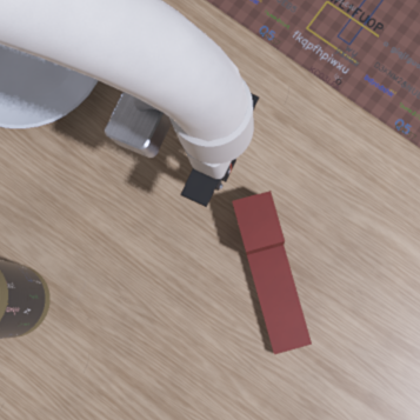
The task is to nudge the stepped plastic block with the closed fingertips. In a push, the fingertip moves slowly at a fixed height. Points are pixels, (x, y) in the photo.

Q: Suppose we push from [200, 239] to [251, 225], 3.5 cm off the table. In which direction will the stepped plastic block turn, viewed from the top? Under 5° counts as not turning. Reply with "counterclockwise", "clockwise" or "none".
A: clockwise
